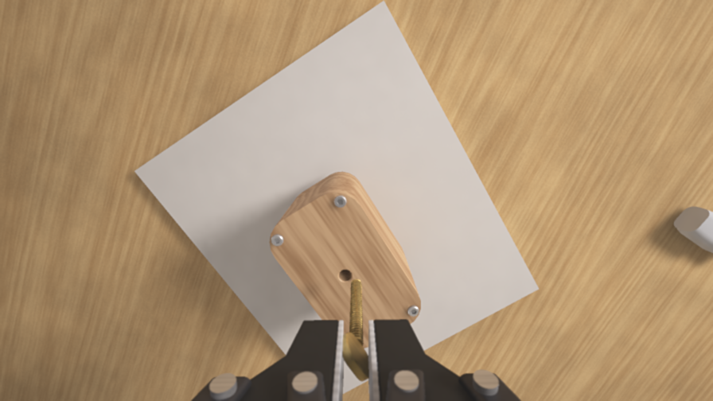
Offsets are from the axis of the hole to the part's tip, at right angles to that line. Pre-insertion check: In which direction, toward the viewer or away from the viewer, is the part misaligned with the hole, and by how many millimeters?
Toward the viewer, 3.5 mm
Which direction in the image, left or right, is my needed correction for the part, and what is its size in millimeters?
Left, 4.3 mm
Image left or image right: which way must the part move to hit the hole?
Image left
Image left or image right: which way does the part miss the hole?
Image right
